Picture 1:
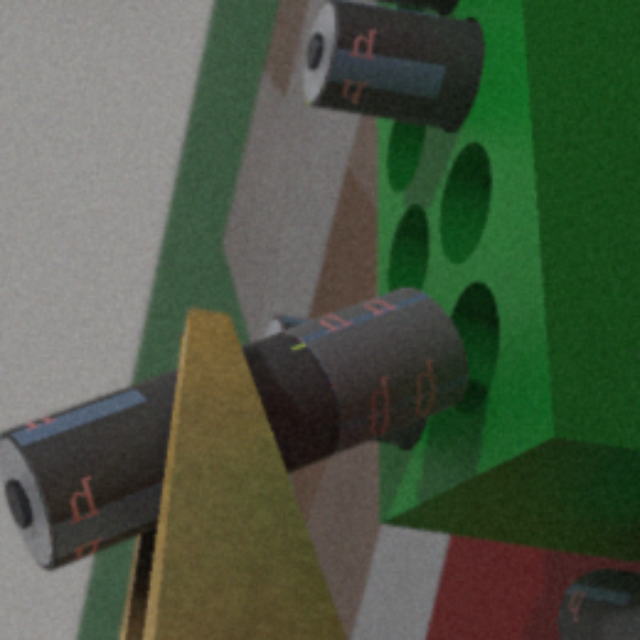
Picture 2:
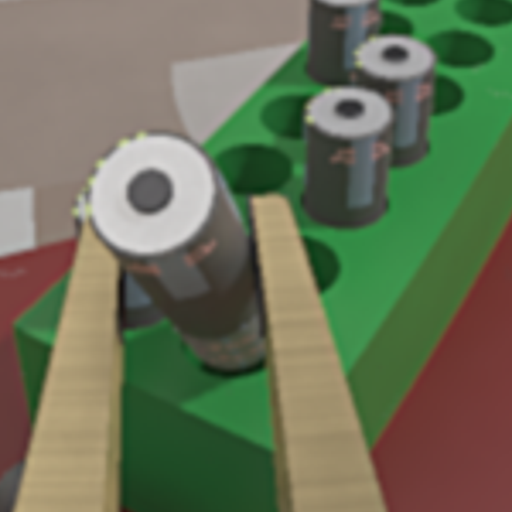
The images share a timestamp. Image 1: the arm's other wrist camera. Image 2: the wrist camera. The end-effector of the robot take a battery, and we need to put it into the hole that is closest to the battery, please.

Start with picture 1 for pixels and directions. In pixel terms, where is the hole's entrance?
(470, 346)
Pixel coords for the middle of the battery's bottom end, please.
(425, 347)
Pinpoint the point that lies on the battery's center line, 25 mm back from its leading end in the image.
(284, 401)
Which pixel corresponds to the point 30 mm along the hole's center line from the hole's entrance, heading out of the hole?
(273, 315)
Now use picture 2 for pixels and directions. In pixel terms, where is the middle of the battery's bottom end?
(233, 320)
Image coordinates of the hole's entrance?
(232, 340)
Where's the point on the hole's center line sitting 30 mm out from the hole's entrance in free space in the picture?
(232, 221)
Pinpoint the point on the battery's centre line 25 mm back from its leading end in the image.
(208, 281)
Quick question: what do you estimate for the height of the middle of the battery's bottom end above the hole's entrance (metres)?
0.0073
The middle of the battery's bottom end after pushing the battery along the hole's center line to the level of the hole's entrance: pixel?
(233, 347)
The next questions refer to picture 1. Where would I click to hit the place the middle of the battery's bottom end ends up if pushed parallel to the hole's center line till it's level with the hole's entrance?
(474, 354)
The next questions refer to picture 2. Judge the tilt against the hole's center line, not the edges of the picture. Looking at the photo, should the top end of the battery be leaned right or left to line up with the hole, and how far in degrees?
Right, 9°
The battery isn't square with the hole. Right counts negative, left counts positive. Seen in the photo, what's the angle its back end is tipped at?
9°
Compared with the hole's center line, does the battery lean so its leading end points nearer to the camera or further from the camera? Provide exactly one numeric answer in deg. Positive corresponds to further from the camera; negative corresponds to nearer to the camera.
+29
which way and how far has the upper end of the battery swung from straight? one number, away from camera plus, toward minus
-29°
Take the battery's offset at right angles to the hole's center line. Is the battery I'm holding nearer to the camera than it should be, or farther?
It's nearer than it should be.
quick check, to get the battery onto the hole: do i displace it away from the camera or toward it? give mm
away from the camera, 2.0 mm
